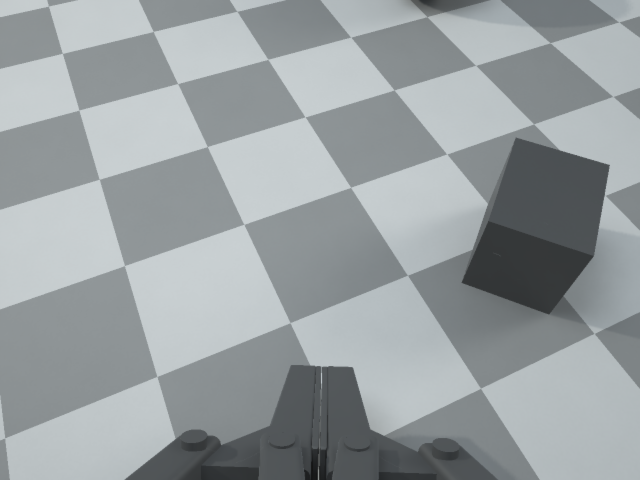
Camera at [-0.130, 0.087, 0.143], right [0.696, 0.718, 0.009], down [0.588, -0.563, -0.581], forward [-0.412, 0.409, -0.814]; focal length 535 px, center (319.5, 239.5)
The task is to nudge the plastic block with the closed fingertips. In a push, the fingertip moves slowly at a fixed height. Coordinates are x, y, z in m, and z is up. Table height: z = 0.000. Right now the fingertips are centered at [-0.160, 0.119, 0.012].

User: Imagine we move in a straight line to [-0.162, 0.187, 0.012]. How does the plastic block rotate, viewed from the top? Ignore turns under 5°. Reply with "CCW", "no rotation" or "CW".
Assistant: CW

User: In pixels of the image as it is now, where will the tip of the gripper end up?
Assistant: [479, 242]

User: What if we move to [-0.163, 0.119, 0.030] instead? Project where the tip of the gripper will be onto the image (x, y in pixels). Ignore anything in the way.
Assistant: [314, 368]

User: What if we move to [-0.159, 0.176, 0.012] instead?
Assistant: [464, 270]
